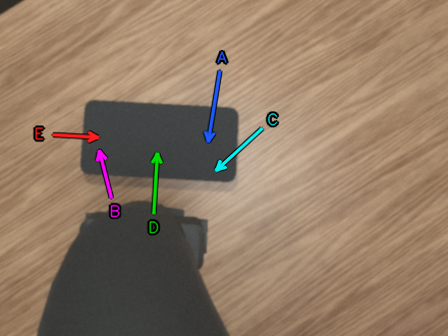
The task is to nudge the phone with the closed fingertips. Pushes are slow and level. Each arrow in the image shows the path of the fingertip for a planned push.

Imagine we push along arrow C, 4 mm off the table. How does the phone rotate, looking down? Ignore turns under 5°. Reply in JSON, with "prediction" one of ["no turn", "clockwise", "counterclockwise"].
{"prediction": "clockwise"}
